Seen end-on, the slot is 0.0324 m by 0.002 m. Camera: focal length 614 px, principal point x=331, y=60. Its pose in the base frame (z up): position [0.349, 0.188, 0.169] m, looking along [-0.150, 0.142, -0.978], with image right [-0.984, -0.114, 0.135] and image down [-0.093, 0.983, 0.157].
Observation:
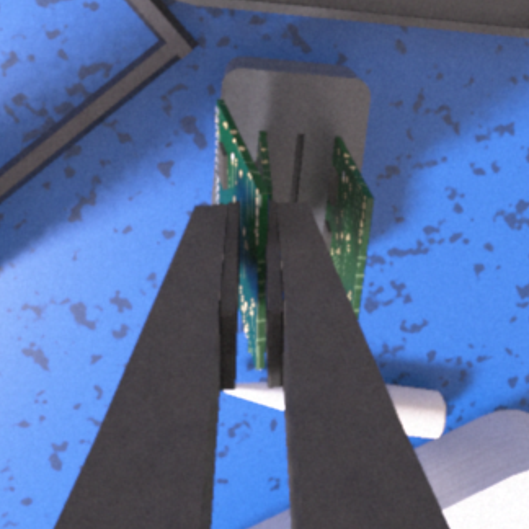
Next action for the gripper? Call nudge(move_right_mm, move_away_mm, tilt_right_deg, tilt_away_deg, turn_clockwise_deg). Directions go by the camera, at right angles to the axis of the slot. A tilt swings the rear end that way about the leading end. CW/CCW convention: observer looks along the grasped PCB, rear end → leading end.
nudge(17.4, 13.2, -10, -6, 5)

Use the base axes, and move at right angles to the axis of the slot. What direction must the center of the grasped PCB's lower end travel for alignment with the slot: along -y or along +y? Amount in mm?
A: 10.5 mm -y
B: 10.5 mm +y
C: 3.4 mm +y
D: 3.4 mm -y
B

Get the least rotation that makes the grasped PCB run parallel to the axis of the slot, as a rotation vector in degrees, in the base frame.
[5, 11, 0]

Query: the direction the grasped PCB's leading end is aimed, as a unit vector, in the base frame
[0.19, -0.08, -0.98]

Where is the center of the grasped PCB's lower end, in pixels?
x=219, y=164

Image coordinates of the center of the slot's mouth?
x=294, y=195

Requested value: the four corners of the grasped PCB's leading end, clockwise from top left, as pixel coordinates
x=215, y=98, x=223, y=98, x=223, y=227, x=216, y=227

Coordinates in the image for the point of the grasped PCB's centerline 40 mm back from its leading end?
x=253, y=260

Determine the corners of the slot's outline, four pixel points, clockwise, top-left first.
x=297, y=133, x=305, y=134, x=291, y=255, x=283, y=255

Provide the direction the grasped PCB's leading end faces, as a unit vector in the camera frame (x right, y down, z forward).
[-0.31, -0.25, 0.92]

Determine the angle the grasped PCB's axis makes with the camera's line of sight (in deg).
25 deg

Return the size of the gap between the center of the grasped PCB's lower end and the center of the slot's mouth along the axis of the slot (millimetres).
11.0 mm

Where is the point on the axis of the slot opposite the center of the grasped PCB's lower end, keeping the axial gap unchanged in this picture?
x=297, y=212

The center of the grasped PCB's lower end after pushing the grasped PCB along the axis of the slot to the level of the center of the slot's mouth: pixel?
x=221, y=150

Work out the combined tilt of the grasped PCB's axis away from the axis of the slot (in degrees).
12 deg
